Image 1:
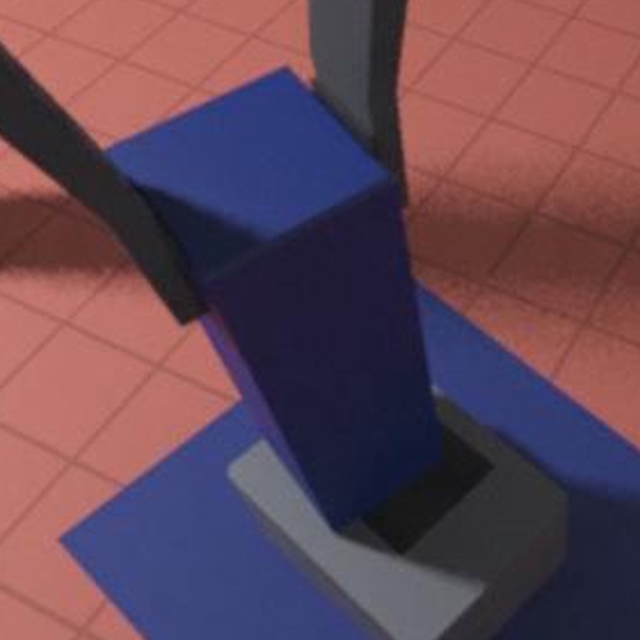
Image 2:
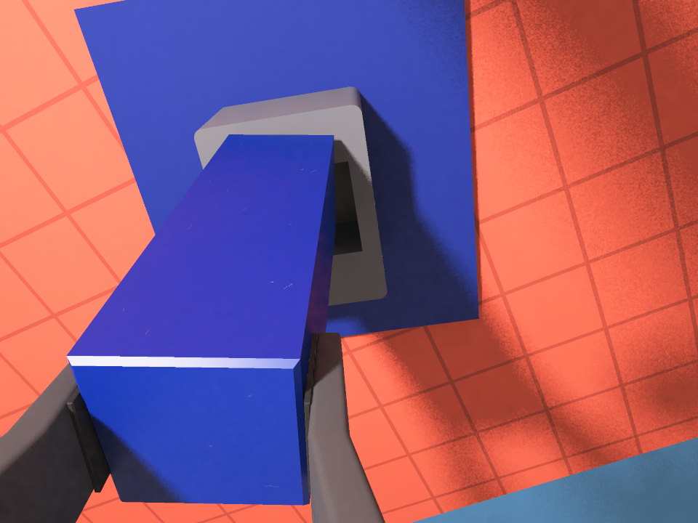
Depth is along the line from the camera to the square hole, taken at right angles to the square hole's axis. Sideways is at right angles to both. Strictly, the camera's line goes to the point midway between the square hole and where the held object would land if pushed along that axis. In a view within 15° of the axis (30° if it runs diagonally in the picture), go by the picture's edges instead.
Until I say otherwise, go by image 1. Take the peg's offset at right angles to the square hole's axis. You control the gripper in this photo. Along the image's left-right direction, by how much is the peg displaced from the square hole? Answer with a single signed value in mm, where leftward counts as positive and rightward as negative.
+13.1 mm

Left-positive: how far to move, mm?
-13.1 mm

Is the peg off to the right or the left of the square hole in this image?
The left

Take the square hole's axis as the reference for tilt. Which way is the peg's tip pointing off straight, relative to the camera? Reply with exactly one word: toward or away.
away

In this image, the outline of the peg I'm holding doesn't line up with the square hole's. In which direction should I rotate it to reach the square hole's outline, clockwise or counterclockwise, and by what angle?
Counterclockwise, 9°.

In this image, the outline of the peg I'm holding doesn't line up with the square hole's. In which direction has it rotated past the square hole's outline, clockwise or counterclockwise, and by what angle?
Clockwise, 9°.

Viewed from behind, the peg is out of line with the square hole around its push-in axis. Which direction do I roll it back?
Counterclockwise

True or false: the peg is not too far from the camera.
False
